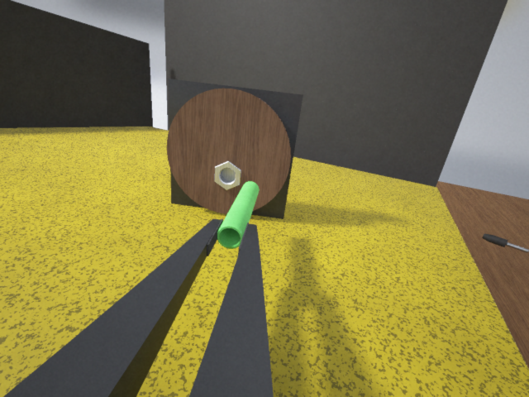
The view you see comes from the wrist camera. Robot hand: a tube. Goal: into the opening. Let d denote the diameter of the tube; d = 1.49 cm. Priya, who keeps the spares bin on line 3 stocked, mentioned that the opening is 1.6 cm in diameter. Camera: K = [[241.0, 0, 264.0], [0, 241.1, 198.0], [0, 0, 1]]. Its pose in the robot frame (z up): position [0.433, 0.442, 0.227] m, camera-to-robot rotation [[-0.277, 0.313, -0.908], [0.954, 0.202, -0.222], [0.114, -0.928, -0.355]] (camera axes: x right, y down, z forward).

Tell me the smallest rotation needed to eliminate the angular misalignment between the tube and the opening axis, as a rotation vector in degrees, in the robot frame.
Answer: [0, 0, 0]
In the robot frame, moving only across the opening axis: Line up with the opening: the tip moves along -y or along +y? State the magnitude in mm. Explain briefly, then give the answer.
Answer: Move right ≈ -28.9 mm, along [-0.20, 0.97, 0.11]
Move down in the image ≈ -2.1 mm, along [-0.02, 0.11, -0.99]
y: -28.9 × 0.97 + -2.1 × 0.11 = -28.3 mm
=> -y, 28.3 mm
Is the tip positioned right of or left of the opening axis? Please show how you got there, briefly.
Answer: Tip at (250, 189), opening at (227, 176)
Gap along the axis ≈ 35.1 mm
Pushed straight in, it lands at (255, 178)
Its miss has a component of 27.9 px right
Scale that way ≈ 0.97 px/mm
Offset = 27.9 / 0.97 = 28.8 mm
=> right
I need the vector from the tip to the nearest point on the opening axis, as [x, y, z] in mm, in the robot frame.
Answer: [5.7, -28.3, -1.2]
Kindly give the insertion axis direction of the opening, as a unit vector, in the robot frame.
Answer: [-0.98, -0.20, 0.00]
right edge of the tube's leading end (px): (259, 189)
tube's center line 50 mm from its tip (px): (240, 212)
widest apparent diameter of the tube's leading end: 17 px
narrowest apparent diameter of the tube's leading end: 16 px
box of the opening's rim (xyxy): [219, 168, 235, 183]
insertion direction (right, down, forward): [0.08, -0.35, 0.93]
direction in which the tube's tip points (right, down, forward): [0.08, -0.35, 0.93]
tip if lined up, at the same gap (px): (218, 186)
